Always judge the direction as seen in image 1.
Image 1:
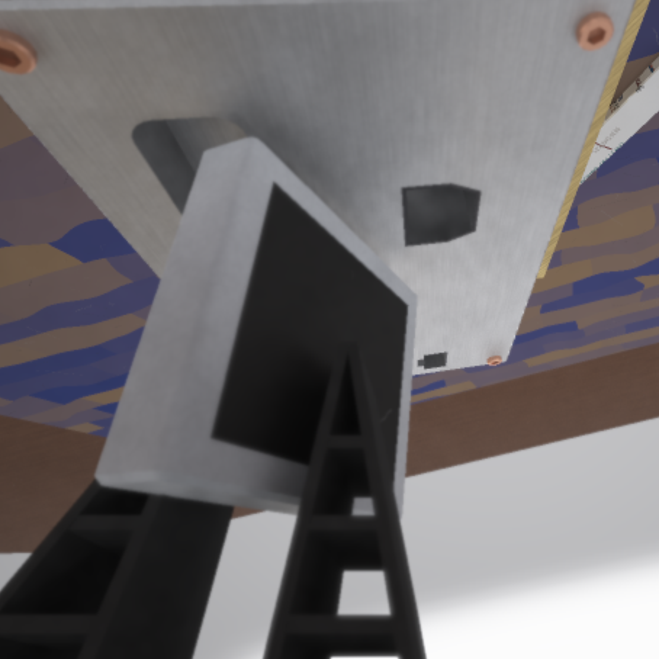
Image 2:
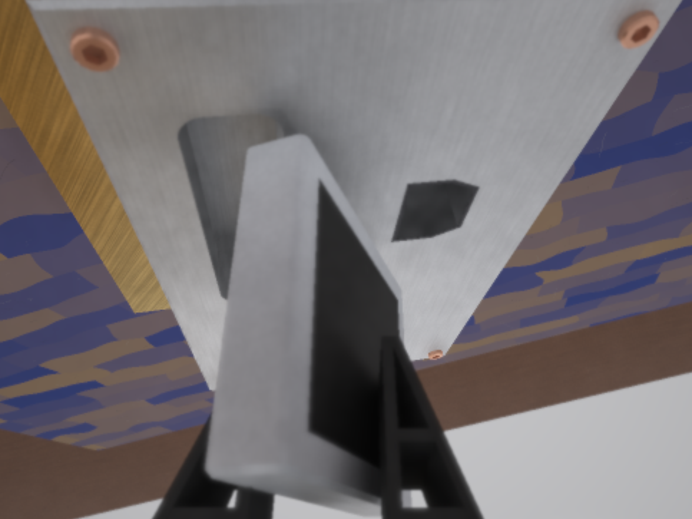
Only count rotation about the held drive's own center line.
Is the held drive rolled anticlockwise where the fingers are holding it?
yes
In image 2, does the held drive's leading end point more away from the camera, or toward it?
away
